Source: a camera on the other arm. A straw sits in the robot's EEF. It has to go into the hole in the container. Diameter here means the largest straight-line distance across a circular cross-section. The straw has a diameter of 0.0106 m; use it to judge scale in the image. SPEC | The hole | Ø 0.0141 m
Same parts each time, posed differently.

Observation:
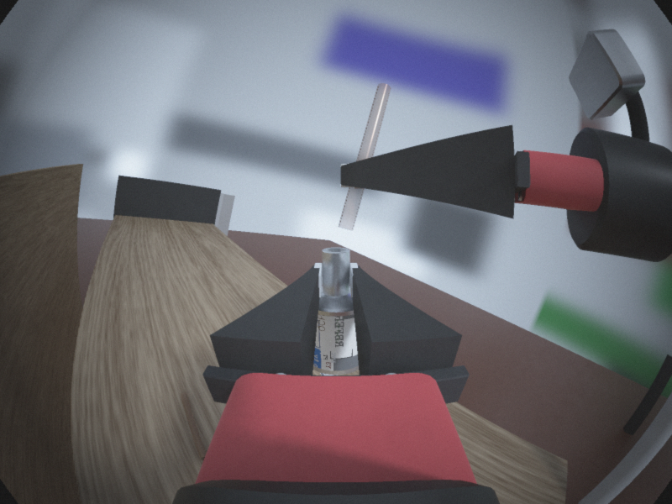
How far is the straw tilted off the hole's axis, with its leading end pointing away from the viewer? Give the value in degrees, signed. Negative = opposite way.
-8
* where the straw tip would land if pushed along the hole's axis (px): (345, 249)

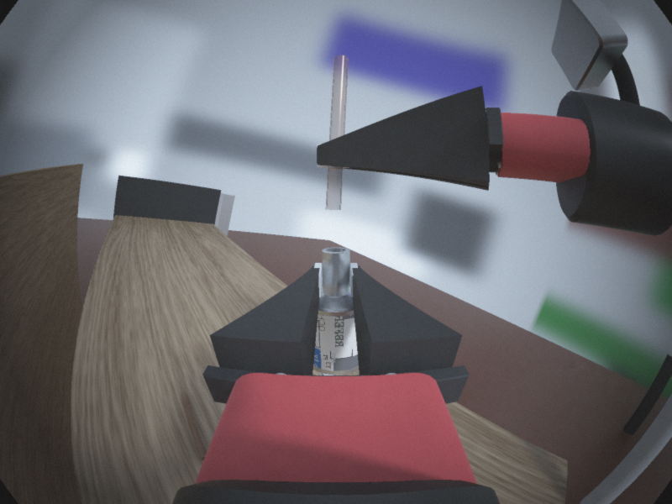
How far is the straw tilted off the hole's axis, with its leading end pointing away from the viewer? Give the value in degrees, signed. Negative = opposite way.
-1
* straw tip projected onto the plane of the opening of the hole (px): (333, 249)

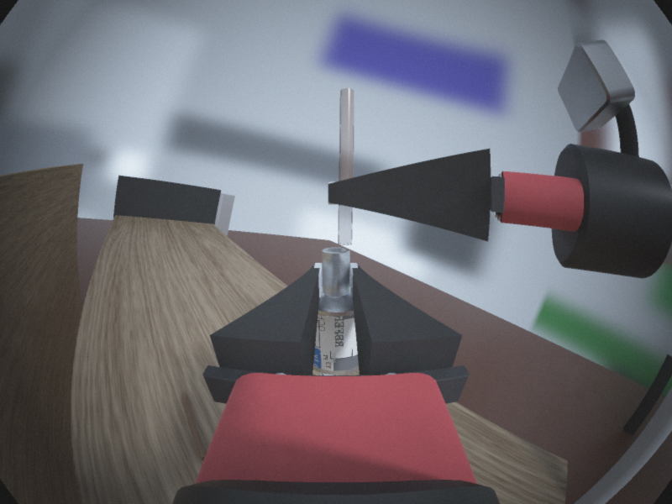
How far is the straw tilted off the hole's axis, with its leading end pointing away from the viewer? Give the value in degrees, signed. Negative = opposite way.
0
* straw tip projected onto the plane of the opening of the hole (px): (344, 246)
